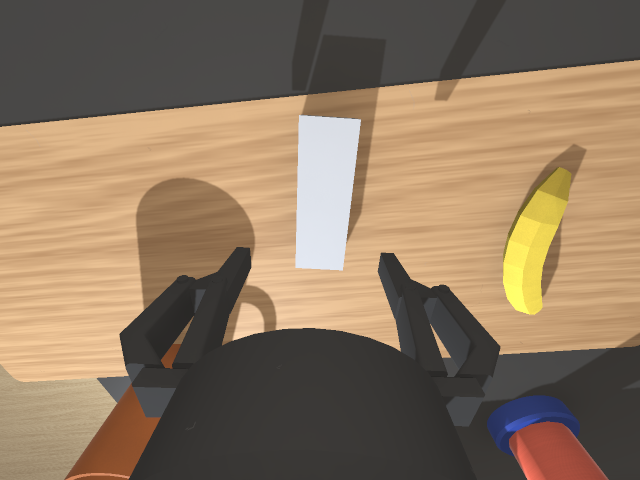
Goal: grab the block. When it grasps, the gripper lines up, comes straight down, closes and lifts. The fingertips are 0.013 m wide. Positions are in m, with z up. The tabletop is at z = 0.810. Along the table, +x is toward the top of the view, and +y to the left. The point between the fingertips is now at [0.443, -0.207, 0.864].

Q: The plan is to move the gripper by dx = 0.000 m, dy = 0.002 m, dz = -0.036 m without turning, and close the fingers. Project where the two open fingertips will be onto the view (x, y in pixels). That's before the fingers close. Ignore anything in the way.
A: [260, 231] and [366, 235]

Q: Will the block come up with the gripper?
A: Yes.

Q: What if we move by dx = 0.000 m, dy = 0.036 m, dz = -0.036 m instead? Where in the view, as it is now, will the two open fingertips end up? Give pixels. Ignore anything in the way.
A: [212, 231] and [318, 235]

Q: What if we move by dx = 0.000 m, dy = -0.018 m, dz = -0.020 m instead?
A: [286, 241] and [400, 246]

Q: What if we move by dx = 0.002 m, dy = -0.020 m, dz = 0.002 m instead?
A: [285, 257] and [415, 262]

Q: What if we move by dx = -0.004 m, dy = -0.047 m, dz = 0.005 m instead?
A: [332, 267] and [462, 272]

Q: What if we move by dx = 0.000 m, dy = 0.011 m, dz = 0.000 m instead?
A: [231, 257] and [359, 262]

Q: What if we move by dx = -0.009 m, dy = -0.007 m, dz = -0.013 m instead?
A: [269, 259] and [384, 264]

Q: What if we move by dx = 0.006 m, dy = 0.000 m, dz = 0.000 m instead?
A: [249, 249] and [380, 254]
